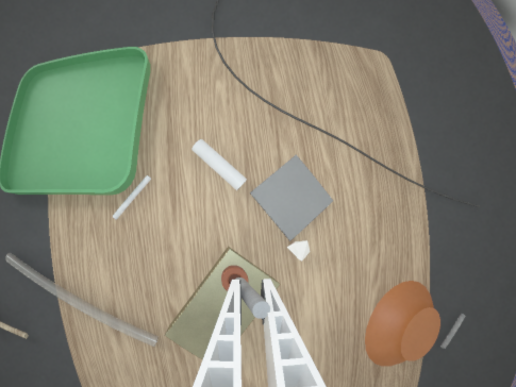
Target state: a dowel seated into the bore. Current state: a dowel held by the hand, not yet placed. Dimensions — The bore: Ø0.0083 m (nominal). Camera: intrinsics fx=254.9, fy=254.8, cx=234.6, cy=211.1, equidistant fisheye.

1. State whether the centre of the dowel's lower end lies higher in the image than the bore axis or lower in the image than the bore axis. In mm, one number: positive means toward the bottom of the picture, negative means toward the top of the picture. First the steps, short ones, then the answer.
Tip at (239, 283), bore at (235, 280)
Gap along the axis ≈ 12.2 mm
Pushed straight in, it lands at (237, 279)
Its miss has a component of 1.2 px toward the top of the picture
Scale that way ≈ 1.52 px/mm
Offset = 1.2 / 1.52 = 0.8 mm
Answer: -0.8
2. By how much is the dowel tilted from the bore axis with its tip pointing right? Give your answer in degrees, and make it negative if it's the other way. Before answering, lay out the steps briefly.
Tip at (239, 283)
30 mm back along its center line: (251, 298)
If it were straight, that would be at (245, 296)
The difference has a component of 6.6 px right
At about 2.09 px/mm, that's 6.6 / 2.09 = 3.2 mm
Its tail end leans asin(3.2 / 30) = 6° that way, so its tip points left
Answer: -6
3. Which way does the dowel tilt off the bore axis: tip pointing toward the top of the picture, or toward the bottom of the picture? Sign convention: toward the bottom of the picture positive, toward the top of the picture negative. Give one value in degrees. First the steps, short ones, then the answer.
Tip at (239, 283)
30 mm back along its center line: (251, 298)
If it were straight, that would be at (245, 296)
The difference has a component of 1.6 px toward the bottom of the picture
At about 1.99 px/mm, that's 1.6 / 1.99 = 0.8 mm
Its tail end leans asin(0.8 / 30) = 2° that way, so its tip points toward the top of the picture
Answer: -2
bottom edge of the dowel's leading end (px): (239, 289)
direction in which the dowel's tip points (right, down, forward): [-0.17, 0.04, 0.98]
